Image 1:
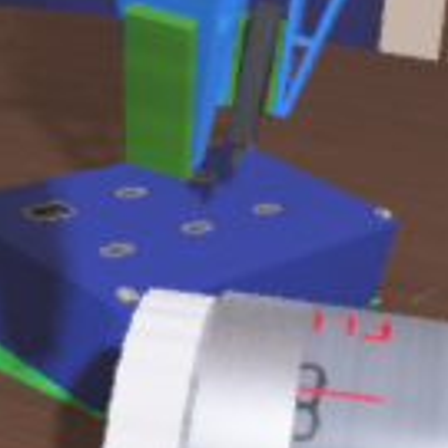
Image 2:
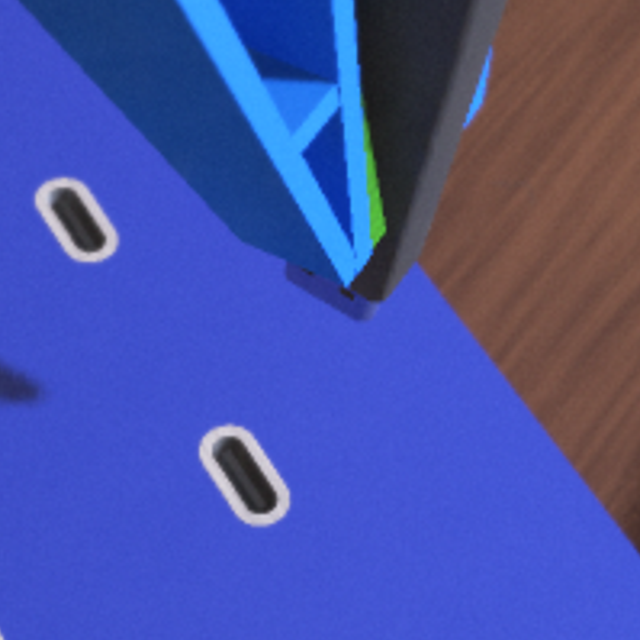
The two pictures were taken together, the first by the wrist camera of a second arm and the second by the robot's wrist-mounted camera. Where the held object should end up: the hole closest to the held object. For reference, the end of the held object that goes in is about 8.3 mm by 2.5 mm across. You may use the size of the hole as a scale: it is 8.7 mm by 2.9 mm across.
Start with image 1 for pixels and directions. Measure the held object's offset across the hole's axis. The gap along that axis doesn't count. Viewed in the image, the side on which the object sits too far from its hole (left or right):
Right
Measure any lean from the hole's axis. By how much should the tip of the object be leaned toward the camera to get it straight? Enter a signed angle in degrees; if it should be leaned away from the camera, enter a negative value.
5.4°
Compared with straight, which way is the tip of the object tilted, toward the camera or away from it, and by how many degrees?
Away from the camera, 5.4°
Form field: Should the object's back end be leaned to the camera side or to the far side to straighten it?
The back end should be leaned 5.4° to the far side.
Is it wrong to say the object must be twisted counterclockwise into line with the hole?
Yes
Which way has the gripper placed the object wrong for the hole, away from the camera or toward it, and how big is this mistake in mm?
Toward the camera, 3.8 mm.
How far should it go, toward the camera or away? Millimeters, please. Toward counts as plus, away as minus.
-3.8 mm
